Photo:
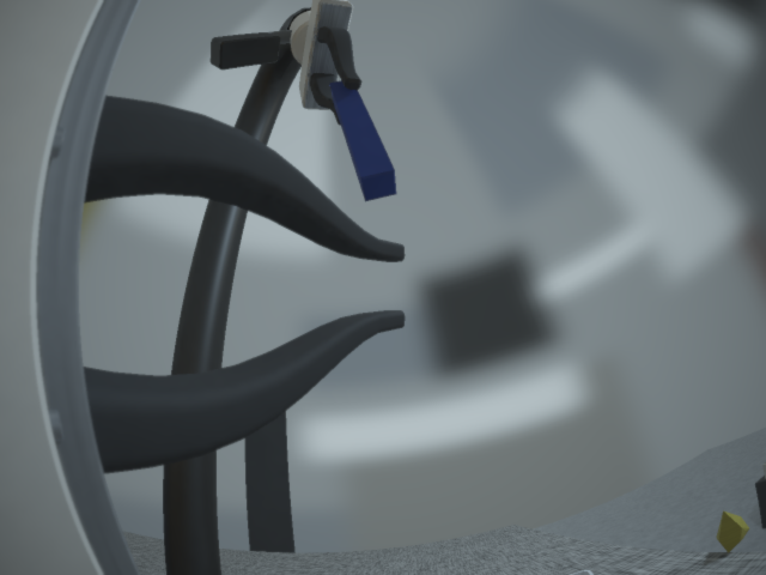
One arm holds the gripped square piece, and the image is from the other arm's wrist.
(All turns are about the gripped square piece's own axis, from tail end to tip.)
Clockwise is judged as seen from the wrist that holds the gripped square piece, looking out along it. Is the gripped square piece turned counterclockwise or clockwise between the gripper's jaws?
Clockwise

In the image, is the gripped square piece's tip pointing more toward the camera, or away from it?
Toward

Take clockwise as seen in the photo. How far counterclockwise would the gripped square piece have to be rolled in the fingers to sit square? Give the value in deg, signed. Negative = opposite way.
-20

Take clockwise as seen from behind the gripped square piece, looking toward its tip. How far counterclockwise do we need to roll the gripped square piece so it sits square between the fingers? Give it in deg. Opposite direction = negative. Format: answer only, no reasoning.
20
